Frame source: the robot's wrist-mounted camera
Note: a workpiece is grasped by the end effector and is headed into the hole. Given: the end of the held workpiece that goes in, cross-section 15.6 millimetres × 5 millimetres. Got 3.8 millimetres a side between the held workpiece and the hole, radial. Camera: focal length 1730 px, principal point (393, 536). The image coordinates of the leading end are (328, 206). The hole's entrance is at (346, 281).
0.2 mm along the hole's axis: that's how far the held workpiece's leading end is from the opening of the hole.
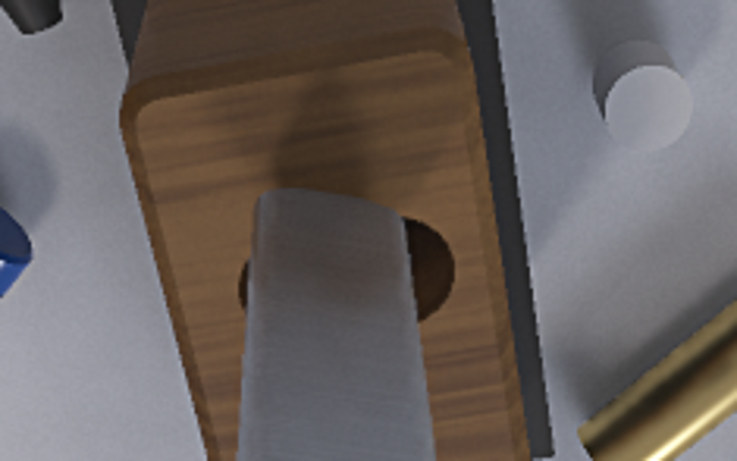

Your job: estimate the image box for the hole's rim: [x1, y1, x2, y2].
[238, 217, 455, 343]
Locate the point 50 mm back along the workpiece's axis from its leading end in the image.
(337, 436)
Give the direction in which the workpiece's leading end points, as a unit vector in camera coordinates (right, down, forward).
[-0.05, -0.53, 0.85]
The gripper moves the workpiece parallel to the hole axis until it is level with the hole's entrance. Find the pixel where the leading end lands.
(328, 206)
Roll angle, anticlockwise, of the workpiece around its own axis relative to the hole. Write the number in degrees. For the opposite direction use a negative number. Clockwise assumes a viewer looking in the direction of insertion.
-20.5
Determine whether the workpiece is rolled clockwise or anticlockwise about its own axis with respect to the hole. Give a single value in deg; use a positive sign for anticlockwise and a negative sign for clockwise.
-20.5
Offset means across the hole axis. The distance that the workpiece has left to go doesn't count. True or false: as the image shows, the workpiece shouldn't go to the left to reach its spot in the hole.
True
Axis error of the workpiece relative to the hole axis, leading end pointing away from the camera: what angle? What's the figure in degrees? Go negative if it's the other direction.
0.9
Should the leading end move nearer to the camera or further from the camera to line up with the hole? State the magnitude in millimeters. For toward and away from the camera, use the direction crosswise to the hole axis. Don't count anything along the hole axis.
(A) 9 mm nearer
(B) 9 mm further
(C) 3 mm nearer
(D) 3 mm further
B
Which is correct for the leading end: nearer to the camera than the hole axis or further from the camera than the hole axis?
Nearer
